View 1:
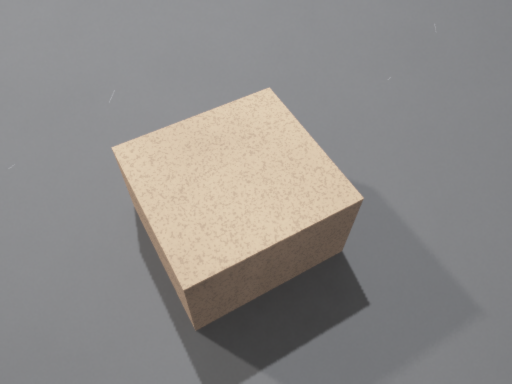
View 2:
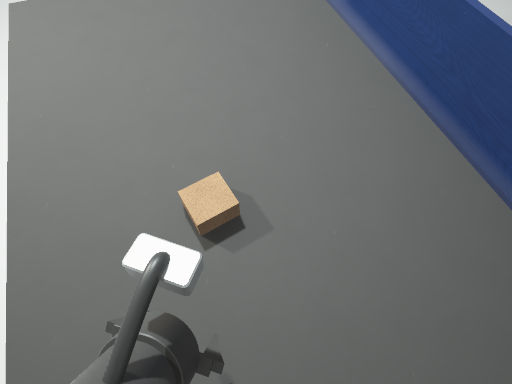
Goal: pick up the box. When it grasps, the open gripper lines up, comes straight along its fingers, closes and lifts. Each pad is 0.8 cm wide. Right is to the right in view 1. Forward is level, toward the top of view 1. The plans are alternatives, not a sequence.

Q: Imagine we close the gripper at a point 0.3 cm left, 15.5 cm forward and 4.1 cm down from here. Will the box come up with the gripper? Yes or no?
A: No

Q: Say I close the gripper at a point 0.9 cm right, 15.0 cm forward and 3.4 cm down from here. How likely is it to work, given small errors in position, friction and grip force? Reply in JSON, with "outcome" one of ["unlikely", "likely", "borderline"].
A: {"outcome": "unlikely"}

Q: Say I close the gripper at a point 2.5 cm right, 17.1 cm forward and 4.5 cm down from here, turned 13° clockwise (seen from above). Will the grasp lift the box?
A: No

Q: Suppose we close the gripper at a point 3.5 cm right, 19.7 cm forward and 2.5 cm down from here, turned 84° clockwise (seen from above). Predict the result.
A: The fingers miss it, and close on air.

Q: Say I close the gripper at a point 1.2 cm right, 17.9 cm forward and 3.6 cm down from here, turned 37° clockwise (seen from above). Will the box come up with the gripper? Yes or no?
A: Yes

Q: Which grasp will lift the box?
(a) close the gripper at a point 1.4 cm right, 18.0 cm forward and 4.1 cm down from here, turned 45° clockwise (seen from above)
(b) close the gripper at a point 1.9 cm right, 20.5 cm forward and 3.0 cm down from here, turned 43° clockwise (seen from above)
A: (a)

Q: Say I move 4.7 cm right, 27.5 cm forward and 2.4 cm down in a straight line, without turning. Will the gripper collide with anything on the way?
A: No.

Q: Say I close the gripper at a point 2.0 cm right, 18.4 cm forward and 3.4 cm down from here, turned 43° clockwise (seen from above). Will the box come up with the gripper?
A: Yes.

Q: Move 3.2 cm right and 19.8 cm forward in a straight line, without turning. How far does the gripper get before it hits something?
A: All the way

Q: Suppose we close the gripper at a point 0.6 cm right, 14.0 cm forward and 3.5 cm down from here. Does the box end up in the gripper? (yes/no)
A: no
